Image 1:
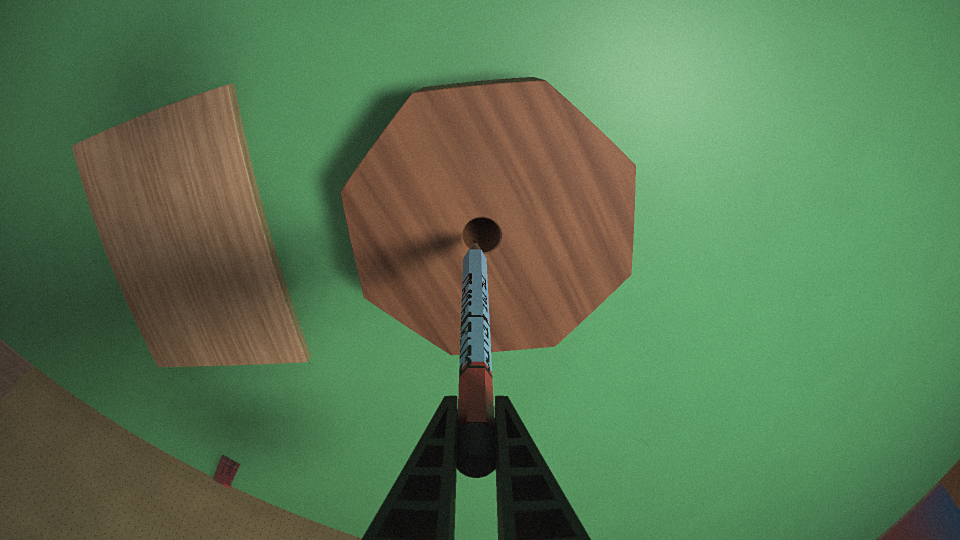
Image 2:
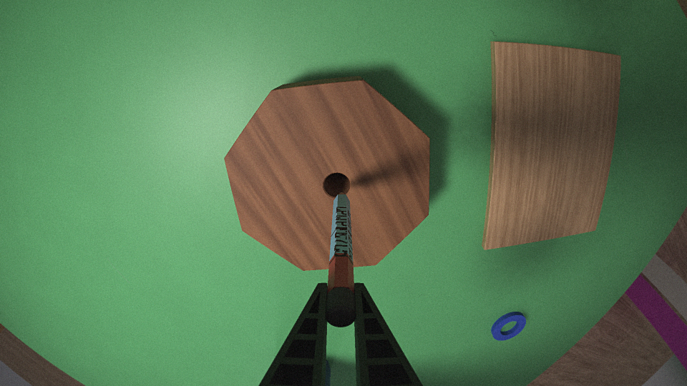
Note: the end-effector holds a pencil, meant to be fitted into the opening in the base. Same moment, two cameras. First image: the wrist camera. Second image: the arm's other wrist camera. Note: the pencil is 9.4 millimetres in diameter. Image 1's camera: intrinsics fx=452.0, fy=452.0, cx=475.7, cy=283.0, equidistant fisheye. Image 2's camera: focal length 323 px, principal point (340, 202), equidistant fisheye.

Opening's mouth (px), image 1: (481, 235)
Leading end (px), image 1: (474, 241)
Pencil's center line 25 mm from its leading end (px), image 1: (474, 271)
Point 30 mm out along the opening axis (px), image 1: (482, 264)
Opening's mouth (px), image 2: (337, 185)
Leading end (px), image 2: (341, 192)
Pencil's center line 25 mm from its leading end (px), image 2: (341, 207)
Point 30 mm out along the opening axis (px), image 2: (336, 206)
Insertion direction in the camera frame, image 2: [0.00, -0.44, 0.90]
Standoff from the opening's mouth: 9.1 mm
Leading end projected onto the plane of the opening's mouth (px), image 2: (341, 186)
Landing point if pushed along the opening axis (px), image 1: (474, 234)

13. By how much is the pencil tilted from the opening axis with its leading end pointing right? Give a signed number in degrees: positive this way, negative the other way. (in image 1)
0

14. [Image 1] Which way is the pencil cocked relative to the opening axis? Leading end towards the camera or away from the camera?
Towards

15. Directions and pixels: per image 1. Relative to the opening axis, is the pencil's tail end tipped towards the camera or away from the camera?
Away

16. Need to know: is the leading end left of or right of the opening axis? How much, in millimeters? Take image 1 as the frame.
3.0 mm left

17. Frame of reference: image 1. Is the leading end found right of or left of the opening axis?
Left
